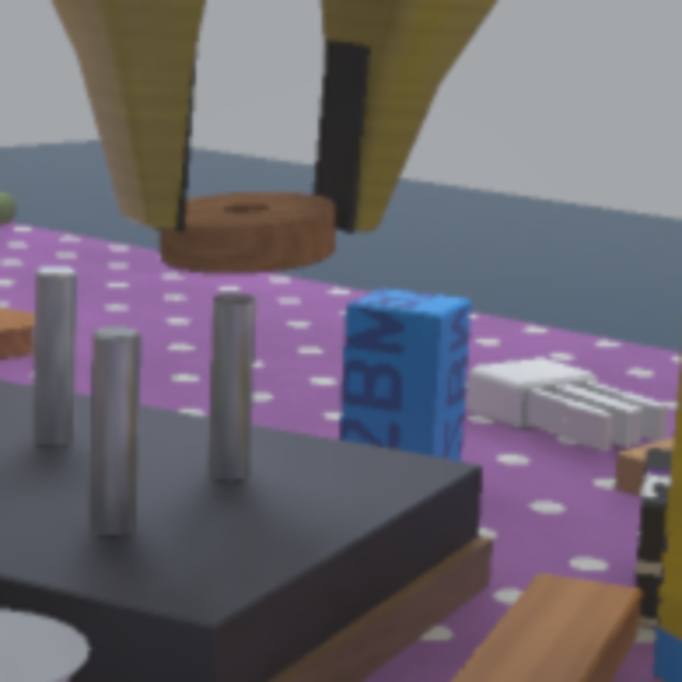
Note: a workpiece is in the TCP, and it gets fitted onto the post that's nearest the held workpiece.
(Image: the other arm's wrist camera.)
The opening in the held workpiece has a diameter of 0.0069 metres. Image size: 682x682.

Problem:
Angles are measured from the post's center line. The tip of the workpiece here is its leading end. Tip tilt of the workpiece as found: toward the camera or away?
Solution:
As found, the tip is tilted 3° away from the camera.
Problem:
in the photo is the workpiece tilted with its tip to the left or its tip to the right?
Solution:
right
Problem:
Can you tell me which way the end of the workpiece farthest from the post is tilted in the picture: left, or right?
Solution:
Left
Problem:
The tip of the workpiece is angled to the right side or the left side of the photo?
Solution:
It is angled to the right side.
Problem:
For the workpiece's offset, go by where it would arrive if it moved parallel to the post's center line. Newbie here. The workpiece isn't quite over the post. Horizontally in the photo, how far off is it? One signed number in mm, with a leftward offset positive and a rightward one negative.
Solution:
-2 mm
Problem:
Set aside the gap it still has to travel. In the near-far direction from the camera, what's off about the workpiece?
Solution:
It's too far from the camera.
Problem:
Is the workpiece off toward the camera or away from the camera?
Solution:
away from the camera
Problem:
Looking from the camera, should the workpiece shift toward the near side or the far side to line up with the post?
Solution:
Near side
